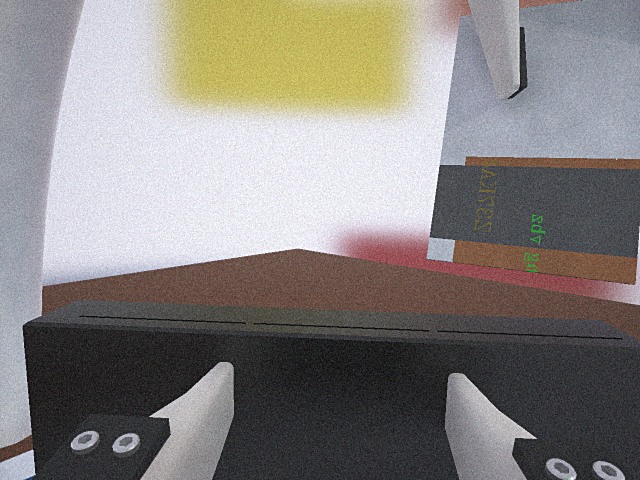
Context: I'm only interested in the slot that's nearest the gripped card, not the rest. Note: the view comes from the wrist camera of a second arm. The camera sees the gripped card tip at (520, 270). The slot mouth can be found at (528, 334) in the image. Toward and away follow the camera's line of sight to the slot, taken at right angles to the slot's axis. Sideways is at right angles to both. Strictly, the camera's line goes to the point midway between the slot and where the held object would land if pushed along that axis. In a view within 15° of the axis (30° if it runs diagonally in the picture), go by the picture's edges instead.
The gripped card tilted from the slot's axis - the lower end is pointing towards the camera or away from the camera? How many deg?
17° towards

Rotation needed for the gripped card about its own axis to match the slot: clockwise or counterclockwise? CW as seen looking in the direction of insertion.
counterclockwise

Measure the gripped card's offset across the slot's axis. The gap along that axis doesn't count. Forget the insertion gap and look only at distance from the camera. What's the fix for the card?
Move it away from the camera.

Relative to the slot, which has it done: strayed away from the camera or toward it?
toward

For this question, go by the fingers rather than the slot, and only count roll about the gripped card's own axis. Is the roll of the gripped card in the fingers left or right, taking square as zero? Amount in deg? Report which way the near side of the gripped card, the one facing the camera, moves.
18° left
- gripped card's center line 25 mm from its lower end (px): (529, 188)
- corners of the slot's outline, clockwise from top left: (439, 330), (618, 337), (621, 339), (440, 332)
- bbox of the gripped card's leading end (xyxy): [430, 259, 628, 284]
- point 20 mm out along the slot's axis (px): (535, 269)
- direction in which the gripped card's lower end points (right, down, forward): [-0.17, 0.98, -0.12]
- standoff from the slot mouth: 19.7 mm
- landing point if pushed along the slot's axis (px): (514, 335)
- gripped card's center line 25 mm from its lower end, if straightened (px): (528, 184)
